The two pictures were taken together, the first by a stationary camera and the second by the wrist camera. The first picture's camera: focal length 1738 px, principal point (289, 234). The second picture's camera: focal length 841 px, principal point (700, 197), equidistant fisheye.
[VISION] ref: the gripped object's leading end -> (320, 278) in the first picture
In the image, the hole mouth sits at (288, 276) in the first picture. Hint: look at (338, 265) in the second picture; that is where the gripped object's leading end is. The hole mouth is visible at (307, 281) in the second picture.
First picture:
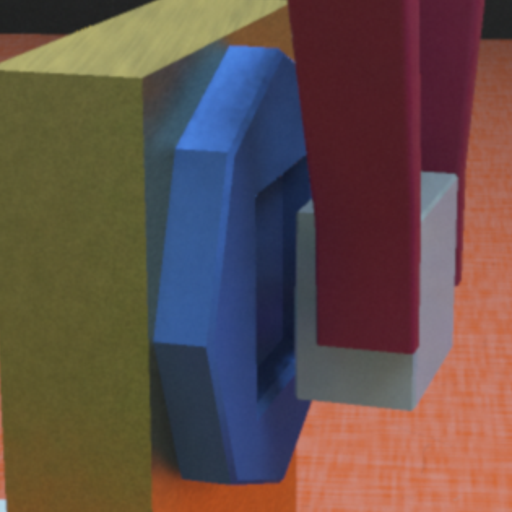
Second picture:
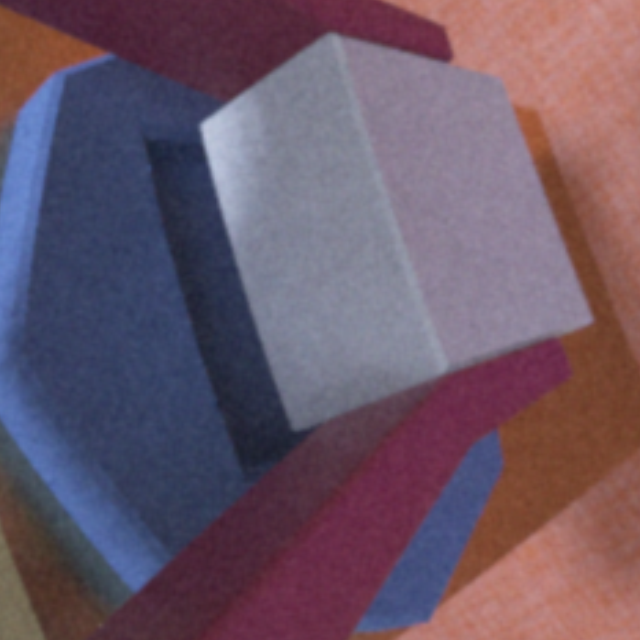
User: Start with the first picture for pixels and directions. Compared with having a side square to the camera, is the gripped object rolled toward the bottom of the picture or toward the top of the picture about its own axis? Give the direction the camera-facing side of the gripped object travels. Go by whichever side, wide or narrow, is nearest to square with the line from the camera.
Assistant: Down
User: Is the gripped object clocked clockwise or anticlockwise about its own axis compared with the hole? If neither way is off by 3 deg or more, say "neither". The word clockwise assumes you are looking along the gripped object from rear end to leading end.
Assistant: neither
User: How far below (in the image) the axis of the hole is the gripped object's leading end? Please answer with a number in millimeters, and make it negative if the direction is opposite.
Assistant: -0.2
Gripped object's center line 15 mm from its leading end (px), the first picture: (387, 284)
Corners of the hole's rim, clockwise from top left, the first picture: (257, 201), (316, 152), (315, 341), (259, 410)
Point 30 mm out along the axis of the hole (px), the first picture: (423, 288)
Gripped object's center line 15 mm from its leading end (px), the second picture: (414, 226)
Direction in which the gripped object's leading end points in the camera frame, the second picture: [-0.89, 0.39, 0.25]
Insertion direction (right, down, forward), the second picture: [-0.89, 0.39, 0.25]
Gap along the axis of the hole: 7.2 mm
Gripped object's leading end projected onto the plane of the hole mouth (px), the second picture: (306, 282)
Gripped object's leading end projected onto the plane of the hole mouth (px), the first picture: (288, 275)
